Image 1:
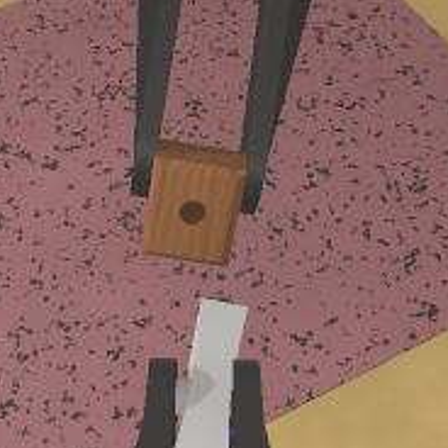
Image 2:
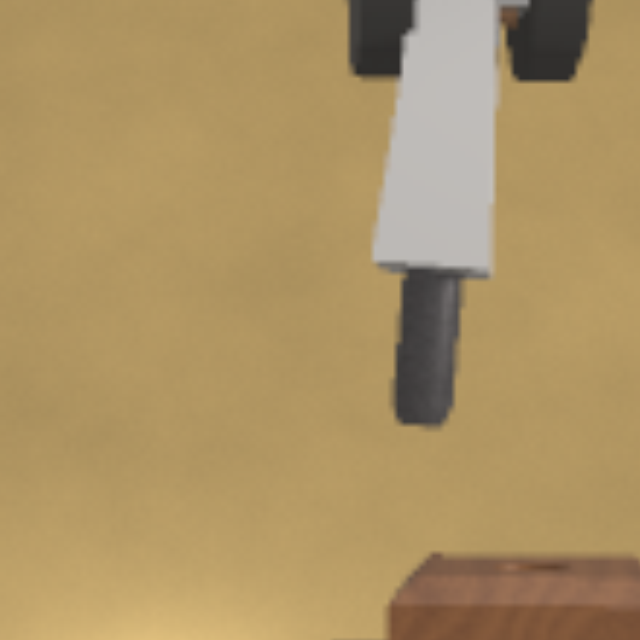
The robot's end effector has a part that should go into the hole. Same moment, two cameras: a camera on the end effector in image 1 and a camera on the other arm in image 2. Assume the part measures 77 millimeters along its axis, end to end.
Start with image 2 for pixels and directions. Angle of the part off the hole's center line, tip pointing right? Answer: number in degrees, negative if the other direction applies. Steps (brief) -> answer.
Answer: Tip at (420, 425)
30 mm back along its center line: (448, 104)
If it were straight, that would be at (421, 103)
The difference has a component of 27.3 px right
At about 10.74 px/mm, that's 27.3 / 10.74 = 2.5 mm
Its tail end leans asin(2.5 / 30) = 5° that way, so its tip points left
Final answer: -5

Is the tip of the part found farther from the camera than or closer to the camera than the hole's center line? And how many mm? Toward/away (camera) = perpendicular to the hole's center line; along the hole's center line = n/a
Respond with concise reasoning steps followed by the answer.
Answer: Image 2: tip at (420, 425), hole at (532, 566)
Image 1: tip at (222, 304), hole at (192, 212)
Let g be the gap along the axis, d the offset away from image 2's camera, and s the offset to the right in image 2
s ≈ -10.0 mm
In image 2 it looks 13.0 mm out along the axis: 1.0 g + 0.09 d = 13.0
In image 1 it looks 21.6 mm out along the axis: 0.37 g + 0.92 d - 0.07 s = 21.6
Solving: g = 11.4 mm, d = 18.1 mm
Final answer: 18.1 mm farther

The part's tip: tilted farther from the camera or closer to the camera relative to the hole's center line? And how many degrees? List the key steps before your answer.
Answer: If it were straight, the part would be seen about 89° from end-on
It's seen about 89° from end-on
Its tail end leans 89 - 89 = 0°
Final answer: 0°

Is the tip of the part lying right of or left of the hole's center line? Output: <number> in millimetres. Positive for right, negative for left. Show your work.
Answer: Tip at (420, 425), hole at (532, 566)
Gap along the axis ≈ 11.5 mm
Pushed straight in, it lands at (419, 549)
Its miss has a component of 112.7 px left
Scale that way ≈ 11.29 px/mm
Offset = 112.7 / 11.29 = 10.0 mm
Final answer: -10.0

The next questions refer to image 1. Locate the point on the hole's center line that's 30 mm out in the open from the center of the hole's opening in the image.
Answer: (189, 266)

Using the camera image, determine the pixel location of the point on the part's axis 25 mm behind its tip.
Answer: (214, 358)

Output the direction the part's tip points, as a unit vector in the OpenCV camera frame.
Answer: [0.12, -0.40, 0.91]

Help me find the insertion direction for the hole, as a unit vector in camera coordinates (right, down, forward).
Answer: [0.03, -0.42, 0.91]

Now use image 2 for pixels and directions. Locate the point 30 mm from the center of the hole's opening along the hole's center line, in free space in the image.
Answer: (534, 208)

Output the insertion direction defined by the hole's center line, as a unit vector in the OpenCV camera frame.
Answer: [0.00, 1.00, 0.00]

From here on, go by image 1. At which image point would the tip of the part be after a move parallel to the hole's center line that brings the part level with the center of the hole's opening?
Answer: (222, 283)
